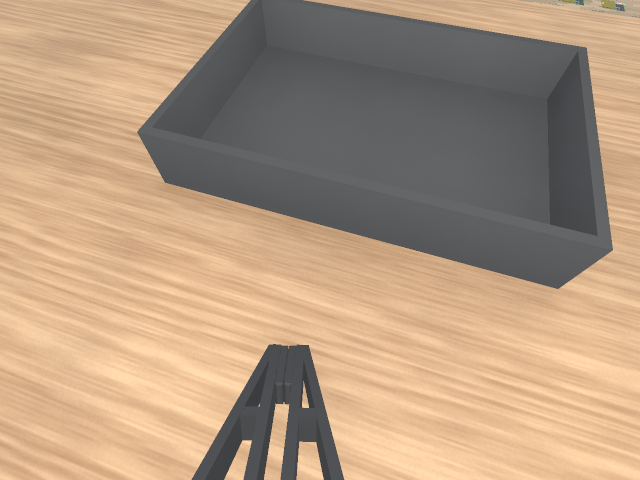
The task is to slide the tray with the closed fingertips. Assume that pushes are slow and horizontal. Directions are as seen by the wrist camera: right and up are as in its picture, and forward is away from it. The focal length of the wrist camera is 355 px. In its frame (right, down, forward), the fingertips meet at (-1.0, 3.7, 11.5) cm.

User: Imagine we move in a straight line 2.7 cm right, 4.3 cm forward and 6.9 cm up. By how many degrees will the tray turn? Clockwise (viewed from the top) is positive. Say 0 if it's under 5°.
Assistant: 0
